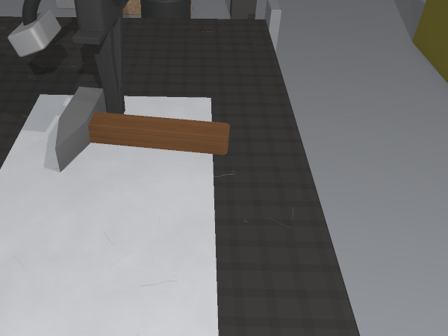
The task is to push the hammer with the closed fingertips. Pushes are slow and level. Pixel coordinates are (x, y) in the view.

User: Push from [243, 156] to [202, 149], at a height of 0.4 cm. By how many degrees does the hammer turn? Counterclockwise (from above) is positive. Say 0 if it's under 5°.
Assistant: 0
